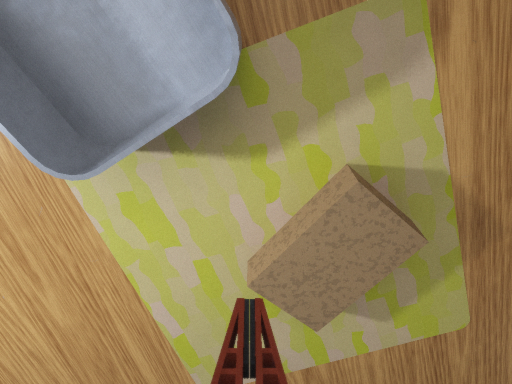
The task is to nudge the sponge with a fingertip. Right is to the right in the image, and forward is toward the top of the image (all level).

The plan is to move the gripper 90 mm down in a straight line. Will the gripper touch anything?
No
